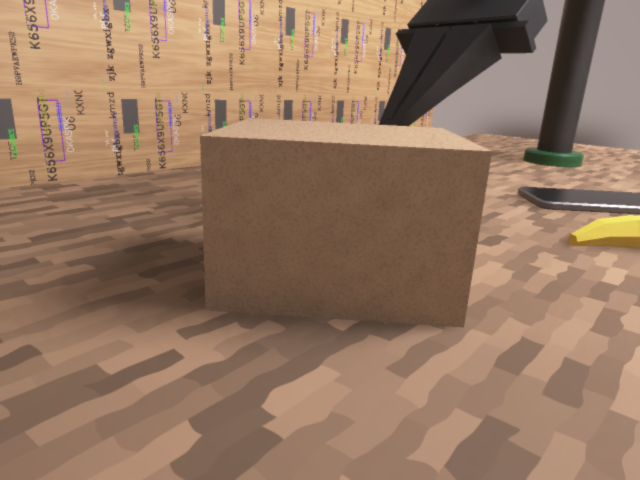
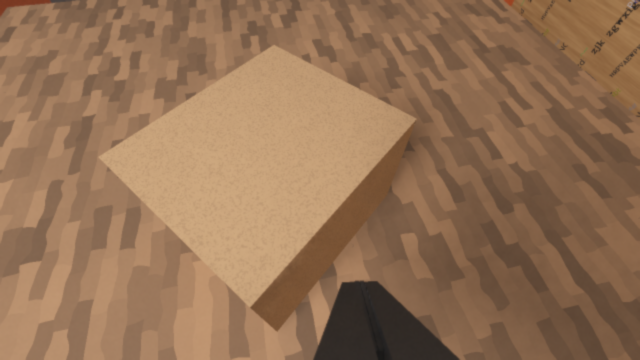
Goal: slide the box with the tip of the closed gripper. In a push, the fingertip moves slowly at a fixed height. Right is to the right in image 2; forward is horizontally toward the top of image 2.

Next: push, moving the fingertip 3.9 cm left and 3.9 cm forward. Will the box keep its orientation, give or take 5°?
No.

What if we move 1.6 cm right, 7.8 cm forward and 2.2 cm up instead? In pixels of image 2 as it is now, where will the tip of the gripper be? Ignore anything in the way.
(385, 114)

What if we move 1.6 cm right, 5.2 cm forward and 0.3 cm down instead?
(382, 185)
